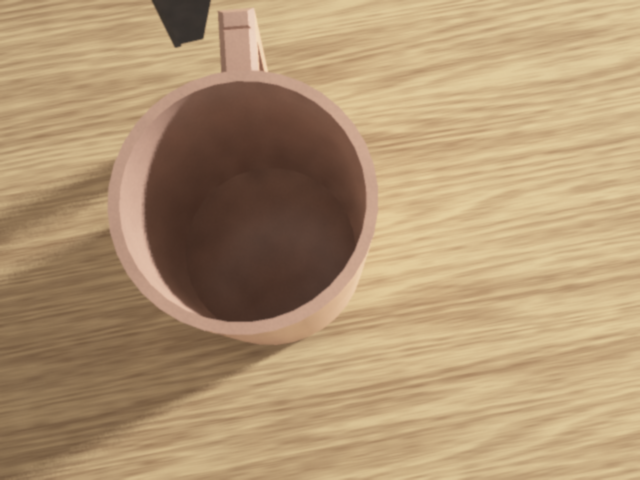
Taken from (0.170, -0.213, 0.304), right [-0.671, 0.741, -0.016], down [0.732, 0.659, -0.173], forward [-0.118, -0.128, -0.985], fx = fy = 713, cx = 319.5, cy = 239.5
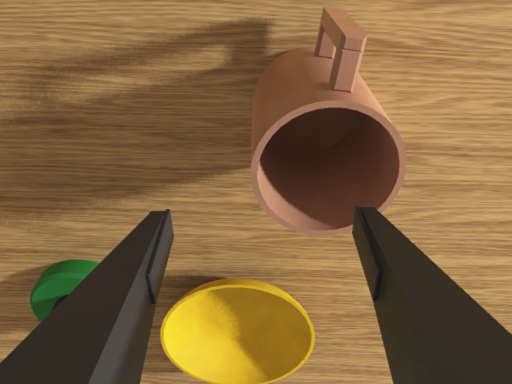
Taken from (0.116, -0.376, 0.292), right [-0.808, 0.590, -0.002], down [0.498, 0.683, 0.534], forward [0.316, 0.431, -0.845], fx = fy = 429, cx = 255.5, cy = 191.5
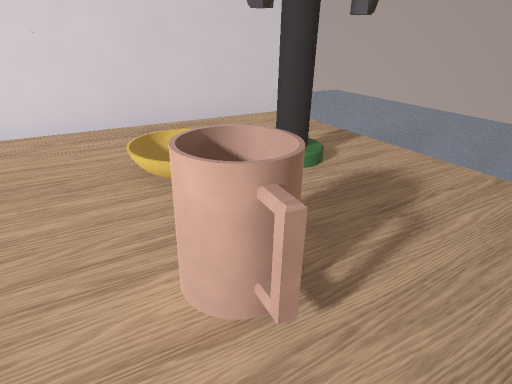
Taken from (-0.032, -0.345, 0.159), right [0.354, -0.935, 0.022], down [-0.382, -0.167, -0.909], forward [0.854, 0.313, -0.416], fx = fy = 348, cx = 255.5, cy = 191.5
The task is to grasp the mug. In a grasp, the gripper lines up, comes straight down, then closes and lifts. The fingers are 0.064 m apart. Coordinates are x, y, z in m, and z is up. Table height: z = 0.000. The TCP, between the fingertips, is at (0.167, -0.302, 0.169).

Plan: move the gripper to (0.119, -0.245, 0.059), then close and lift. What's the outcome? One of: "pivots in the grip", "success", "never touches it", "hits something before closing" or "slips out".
success

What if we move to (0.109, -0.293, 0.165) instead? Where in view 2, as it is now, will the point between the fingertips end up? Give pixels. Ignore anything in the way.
(423, 146)

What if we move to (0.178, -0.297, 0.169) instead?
(248, 243)

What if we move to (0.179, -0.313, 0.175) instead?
(216, 227)

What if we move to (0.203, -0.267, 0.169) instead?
(241, 316)

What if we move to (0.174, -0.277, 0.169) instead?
(288, 271)

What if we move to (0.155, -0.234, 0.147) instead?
(371, 276)

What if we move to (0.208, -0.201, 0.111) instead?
(305, 306)
